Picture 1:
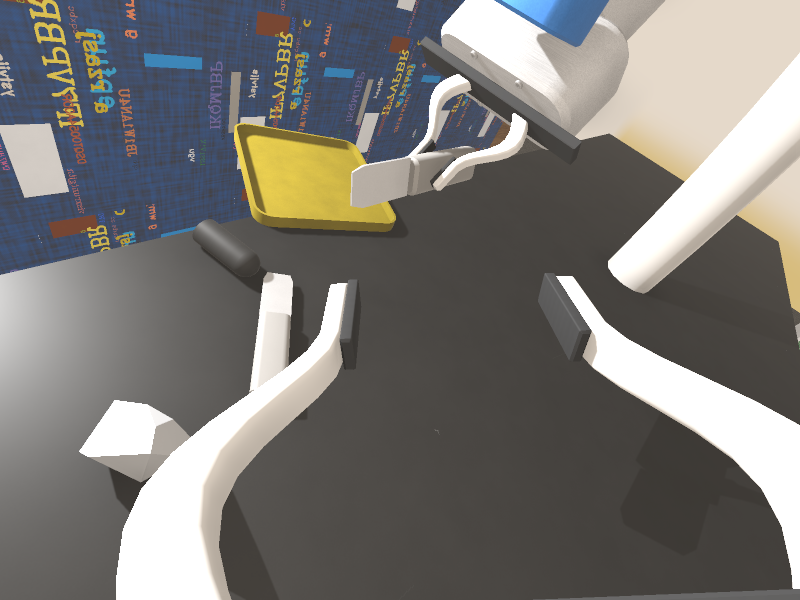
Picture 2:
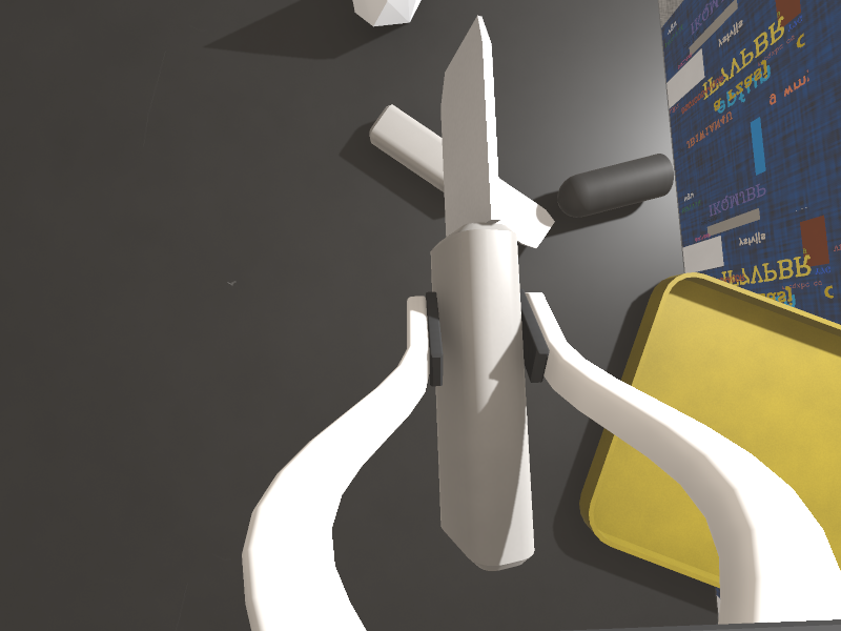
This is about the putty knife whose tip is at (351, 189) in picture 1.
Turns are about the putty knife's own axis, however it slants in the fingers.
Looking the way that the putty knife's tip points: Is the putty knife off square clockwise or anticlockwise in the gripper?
clockwise
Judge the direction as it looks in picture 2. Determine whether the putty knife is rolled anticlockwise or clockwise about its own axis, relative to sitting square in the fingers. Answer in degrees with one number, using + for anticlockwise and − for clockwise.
-19
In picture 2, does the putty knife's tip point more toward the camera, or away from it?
away
